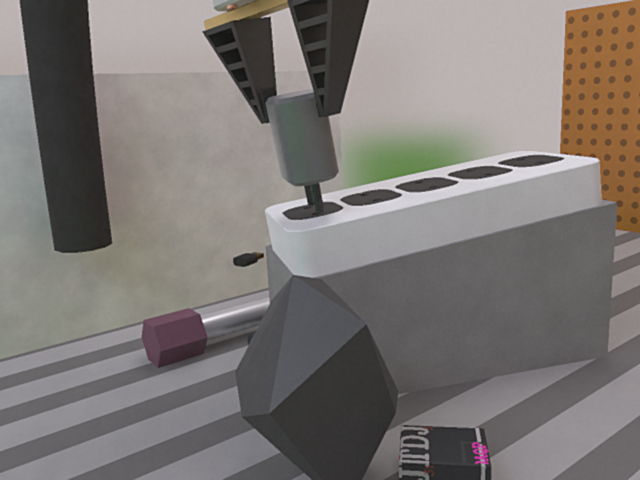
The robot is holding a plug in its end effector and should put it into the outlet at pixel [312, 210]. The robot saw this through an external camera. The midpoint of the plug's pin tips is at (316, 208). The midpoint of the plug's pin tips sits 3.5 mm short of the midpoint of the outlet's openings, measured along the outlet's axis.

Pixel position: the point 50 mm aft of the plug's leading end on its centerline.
(296, 108)
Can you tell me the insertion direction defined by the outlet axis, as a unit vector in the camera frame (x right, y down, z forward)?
[0.17, 0.95, 0.26]
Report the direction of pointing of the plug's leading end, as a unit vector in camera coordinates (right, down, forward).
[0.19, 0.94, 0.30]
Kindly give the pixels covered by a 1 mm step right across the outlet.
1.9
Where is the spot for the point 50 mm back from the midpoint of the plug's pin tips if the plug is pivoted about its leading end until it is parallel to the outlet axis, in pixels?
(298, 108)
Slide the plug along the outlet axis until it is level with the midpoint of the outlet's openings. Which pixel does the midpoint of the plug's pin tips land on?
(317, 214)
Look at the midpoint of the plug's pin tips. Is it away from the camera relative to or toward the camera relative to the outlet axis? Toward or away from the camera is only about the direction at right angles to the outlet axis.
toward
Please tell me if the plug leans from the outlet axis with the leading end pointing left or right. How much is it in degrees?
right, 1 degree
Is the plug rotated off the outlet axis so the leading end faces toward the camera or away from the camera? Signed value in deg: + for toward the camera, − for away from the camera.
-3
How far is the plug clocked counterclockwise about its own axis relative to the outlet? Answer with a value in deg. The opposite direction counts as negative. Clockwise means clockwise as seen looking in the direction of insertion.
-2
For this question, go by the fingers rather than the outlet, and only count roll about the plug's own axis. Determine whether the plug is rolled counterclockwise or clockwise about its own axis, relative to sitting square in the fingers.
clockwise
